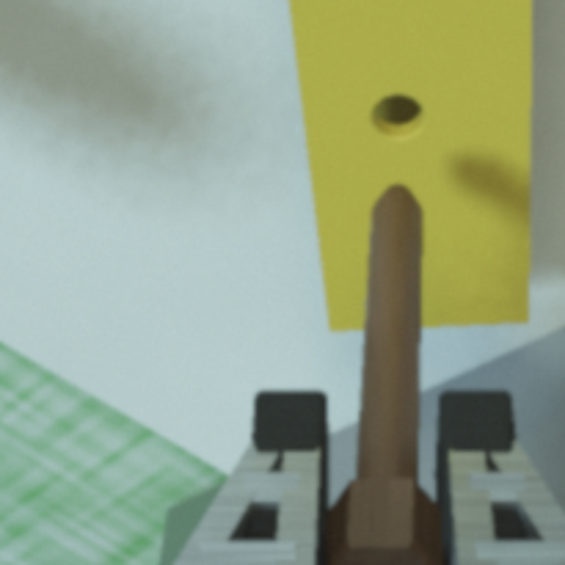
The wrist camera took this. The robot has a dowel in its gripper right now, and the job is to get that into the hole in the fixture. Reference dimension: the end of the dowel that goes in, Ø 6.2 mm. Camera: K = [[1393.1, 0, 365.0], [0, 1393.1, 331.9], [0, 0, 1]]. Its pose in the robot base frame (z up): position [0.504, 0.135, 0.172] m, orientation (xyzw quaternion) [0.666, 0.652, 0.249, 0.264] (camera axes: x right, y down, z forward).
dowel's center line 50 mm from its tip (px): (385, 509)
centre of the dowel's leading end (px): (397, 195)
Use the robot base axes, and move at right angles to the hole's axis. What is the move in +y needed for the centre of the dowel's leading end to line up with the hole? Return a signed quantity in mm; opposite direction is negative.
0
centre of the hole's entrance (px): (398, 117)
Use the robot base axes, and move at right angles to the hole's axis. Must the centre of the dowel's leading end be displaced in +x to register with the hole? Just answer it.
no
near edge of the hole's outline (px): (398, 96)
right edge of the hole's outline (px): (423, 117)
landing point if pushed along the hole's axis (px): (397, 128)
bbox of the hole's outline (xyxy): [373, 96, 423, 138]
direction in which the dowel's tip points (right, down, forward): [0.04, -0.67, 0.74]
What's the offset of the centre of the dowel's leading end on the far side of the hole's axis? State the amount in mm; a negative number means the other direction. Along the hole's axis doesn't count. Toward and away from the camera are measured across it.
+2
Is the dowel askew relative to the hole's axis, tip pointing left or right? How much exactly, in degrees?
right, 2°
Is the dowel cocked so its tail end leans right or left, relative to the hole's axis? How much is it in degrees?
left, 2°
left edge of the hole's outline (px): (373, 117)
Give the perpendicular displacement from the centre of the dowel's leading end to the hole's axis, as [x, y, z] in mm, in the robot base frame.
[-1.6, 0.1, 0.0]
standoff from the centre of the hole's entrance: 14 mm
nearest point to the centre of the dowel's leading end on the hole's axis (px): (398, 184)
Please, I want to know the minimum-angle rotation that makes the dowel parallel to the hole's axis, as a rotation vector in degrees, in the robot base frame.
[-2, 1, 0]
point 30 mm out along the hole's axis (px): (399, 268)
